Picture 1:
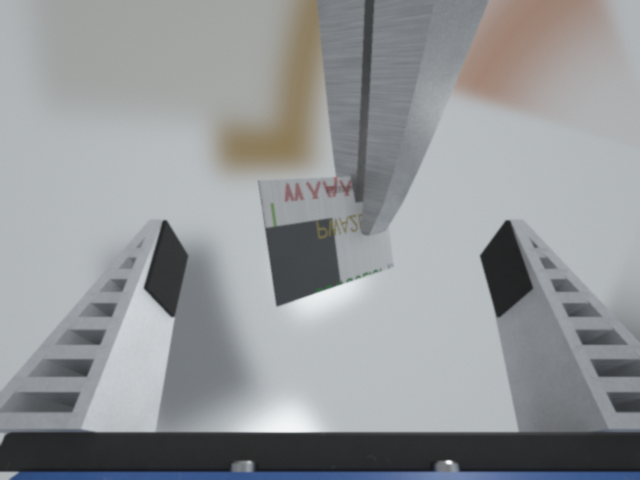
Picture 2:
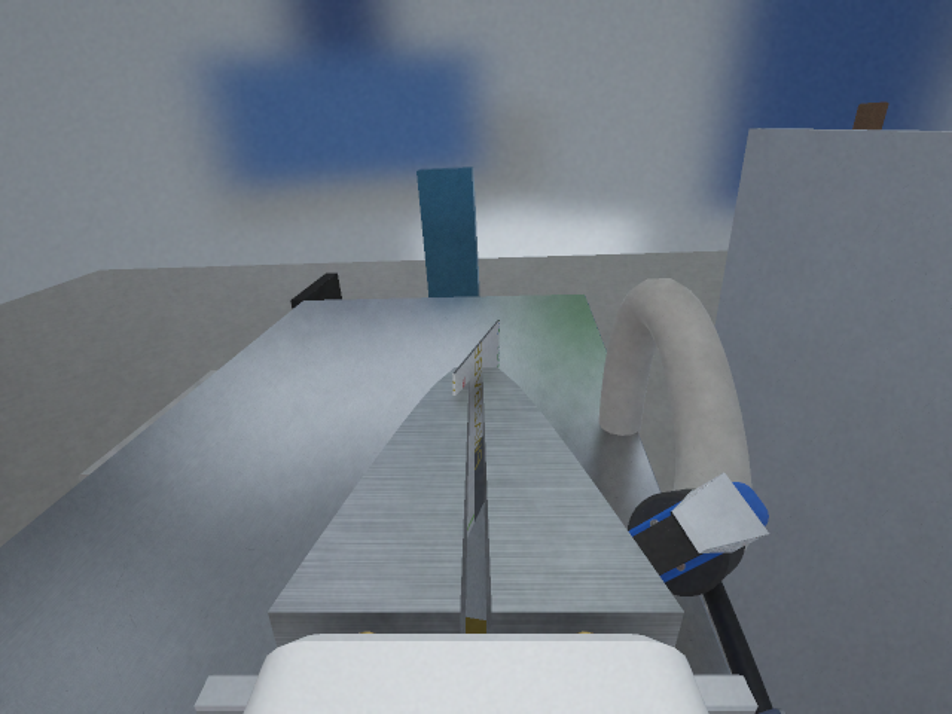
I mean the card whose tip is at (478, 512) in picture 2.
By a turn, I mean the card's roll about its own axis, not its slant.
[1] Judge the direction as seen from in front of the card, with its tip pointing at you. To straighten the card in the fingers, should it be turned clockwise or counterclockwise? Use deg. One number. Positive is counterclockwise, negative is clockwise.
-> -19
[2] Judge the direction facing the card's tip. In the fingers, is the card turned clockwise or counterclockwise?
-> Counterclockwise
